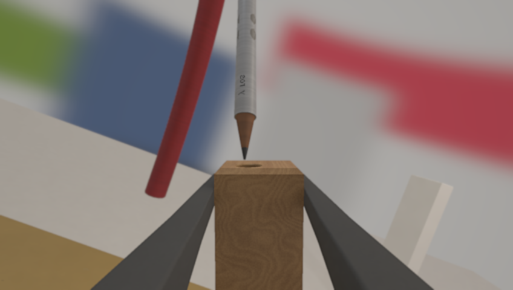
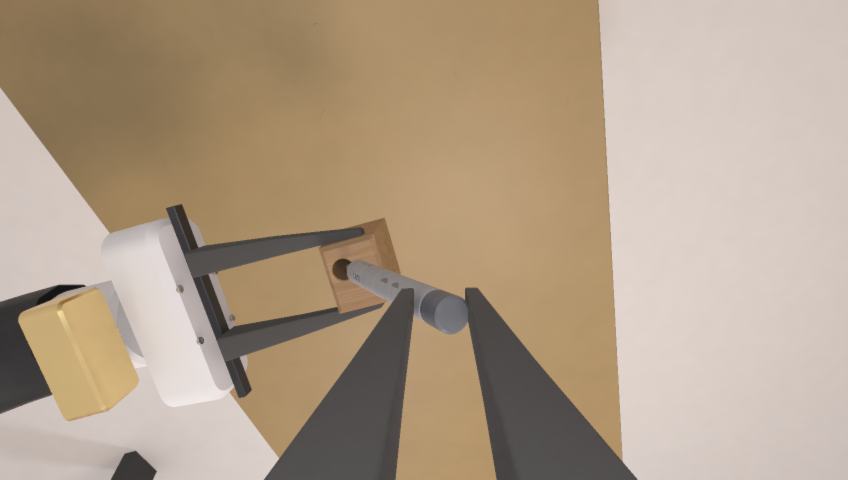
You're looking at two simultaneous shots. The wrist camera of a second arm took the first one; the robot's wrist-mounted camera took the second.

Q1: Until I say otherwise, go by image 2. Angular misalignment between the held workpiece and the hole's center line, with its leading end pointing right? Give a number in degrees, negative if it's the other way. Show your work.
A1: Leading end at (346, 266)
50 mm back along its center line: (374, 278)
If it were straight, that would be at (325, 294)
The difference has a component of 46.8 px right
At about 2.19 px/mm, that's 46.8 / 2.19 = 21.4 mm
Its back end leans asin(21.4 / 50) = 25° that way, so its leading end points left
=> -25

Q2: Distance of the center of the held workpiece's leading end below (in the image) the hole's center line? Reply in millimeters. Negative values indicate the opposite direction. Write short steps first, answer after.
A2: Leading end at (346, 266), hole at (343, 269)
Gap along the axis ≈ 2.6 mm
Pushed straight in, it lands at (347, 264)
Its miss has a component of 4.7 px up in the image
Scale that way ≈ 1.71 px/mm
Offset = 4.7 / 1.71 = 2.7 mm
=> -2.7

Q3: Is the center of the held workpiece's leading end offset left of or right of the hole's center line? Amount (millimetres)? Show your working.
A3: Leading end at (346, 266), hole at (343, 269)
Gap along the axis ≈ 2.6 mm
Pushed straight in, it lands at (347, 264)
Its miss has a component of 4.6 px right
Scale that way ≈ 1.76 px/mm
Offset = 4.6 / 1.76 = 2.6 mm
=> 2.6 mm right

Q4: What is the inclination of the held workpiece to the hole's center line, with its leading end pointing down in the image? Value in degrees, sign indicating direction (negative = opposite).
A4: 7

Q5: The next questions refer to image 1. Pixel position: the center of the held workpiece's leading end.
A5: (244, 159)

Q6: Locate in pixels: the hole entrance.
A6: (248, 165)

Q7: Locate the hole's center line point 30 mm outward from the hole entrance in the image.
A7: (248, 103)

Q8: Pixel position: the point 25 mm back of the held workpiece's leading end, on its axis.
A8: (245, 115)

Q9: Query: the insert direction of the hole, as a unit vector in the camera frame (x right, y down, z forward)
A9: [0.00, 1.00, 0.07]

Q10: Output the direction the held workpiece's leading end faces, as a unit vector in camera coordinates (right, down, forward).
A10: [0.00, 0.92, -0.38]

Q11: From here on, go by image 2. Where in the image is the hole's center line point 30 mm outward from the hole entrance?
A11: (331, 285)

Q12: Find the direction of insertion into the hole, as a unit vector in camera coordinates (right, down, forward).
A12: [0.02, -0.20, 0.98]

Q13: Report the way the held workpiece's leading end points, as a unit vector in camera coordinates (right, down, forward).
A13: [-0.41, -0.06, 0.91]

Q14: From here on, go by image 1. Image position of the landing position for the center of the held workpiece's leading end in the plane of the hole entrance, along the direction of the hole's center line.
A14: (244, 164)
